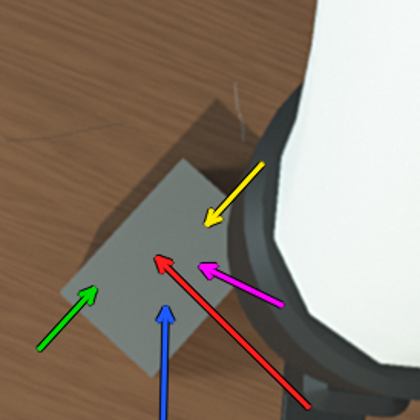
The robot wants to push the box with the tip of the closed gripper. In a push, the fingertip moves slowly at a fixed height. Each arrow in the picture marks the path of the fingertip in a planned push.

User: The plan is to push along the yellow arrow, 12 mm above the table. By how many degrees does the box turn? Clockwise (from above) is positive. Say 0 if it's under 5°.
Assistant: 0
